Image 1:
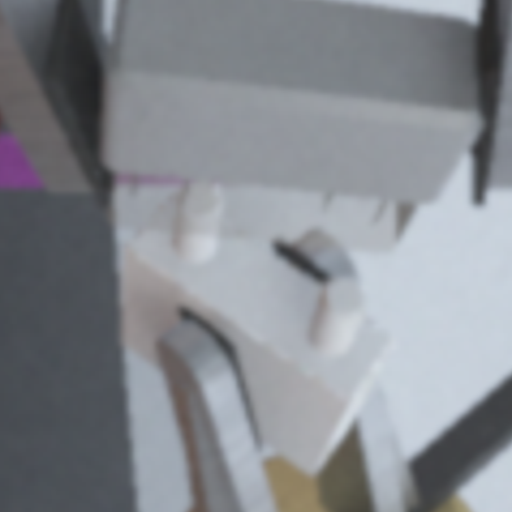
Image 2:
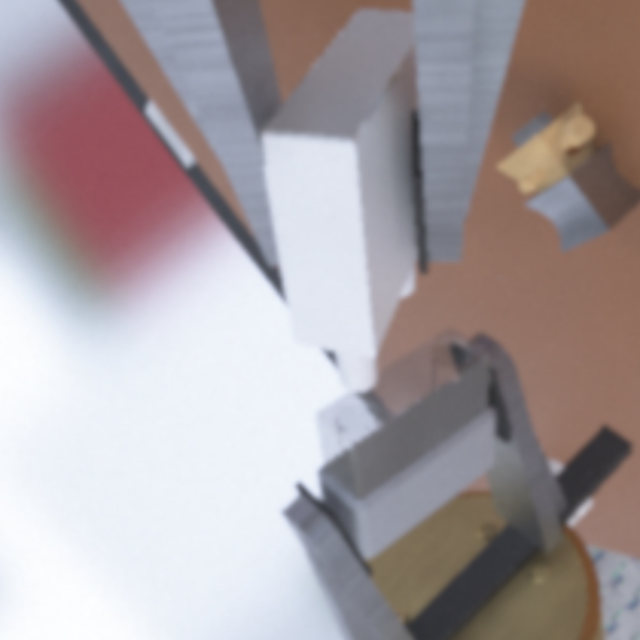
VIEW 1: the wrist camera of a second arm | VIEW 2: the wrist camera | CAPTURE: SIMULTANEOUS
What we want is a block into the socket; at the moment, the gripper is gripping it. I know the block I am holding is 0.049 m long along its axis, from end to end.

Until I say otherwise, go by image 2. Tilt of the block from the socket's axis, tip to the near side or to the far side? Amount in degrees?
far side, 2°
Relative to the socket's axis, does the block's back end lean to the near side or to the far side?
near side
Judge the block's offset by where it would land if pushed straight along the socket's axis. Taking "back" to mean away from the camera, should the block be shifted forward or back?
back
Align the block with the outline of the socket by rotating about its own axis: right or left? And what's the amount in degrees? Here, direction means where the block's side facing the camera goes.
left, 33°
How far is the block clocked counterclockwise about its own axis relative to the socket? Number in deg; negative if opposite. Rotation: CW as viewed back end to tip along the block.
33
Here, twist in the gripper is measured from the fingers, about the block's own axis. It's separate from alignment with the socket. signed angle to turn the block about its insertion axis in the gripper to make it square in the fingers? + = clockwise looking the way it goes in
-14°
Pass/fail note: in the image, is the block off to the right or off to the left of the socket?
Off to the left
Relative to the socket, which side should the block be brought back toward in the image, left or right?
Right
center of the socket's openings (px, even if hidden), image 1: (255, 200)
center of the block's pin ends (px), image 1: (272, 246)
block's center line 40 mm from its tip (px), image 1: (242, 363)
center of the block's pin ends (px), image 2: (379, 332)
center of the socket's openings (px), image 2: (404, 382)
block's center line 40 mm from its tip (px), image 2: (361, 120)
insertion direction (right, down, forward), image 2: [0.01, 0.75, 0.66]
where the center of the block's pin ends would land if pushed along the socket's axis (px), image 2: (384, 390)
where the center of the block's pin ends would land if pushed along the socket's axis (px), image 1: (290, 196)
